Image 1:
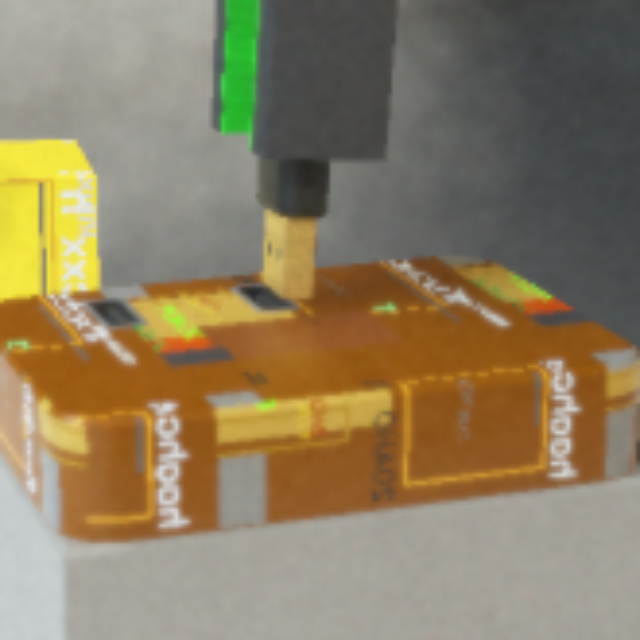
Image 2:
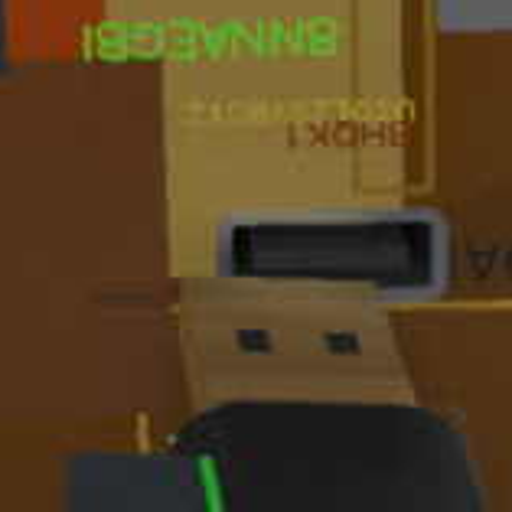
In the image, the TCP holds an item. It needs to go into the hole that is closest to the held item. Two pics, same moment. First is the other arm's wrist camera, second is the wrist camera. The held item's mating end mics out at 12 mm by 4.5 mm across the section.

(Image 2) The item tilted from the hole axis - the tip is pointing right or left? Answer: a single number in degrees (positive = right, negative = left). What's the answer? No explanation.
-3
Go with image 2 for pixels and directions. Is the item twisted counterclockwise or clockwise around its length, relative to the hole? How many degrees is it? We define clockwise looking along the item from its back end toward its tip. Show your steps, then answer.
Across its tip, its midline runs from x=179, y=302 to x=372, y=308
Matched to the hole, that would run from x=178, y=310 to x=373, y=300
So it's rolled about 6° clockwise
=> 6 degrees clockwise
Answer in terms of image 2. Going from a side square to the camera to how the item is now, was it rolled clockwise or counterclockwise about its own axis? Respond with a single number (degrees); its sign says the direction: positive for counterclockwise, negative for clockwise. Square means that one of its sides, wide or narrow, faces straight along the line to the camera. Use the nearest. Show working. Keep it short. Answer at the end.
Across its tip, its midline runs from x=179, y=302 to x=372, y=308
Square to the camera, that would run from x=181, y=326 to x=371, y=283
So it's rolled about 18° clockwise
=> -18
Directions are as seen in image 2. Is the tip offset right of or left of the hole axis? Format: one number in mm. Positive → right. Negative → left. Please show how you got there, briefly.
Tip at x=275, y=305, hole at x=331, y=255
Gap along the axis ≈ 2.0 mm
Pushed straight in, it lands at x=271, y=284
Its miss has a component of 64.9 px left
Scale that way ≈ 16.15 px/mm
Offset = 64.9 / 16.15 = 4.0 mm
=> -4.0
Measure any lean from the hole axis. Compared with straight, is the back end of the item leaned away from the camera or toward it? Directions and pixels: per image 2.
Away from the camera
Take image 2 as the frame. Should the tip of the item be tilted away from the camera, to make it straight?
Yes
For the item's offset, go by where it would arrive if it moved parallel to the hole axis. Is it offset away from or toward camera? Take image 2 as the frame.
Away
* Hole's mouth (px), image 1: x=264, y=298
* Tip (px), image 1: x=287, y=290
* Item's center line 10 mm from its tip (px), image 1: x=290, y=222
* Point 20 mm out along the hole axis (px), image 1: x=265, y=165
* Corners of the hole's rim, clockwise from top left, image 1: x=235, y=288, x=266, y=285, x=294, y=308, x=263, y=311
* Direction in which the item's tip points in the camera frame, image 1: [-0.03, 0.98, 0.20]
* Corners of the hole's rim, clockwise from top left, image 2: x=231, y=224, x=431, y=221, x=431, y=287, x=233, y=289
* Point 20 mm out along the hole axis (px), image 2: x=386, y=485
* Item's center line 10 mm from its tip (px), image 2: x=309, y=426
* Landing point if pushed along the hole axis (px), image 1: x=287, y=303
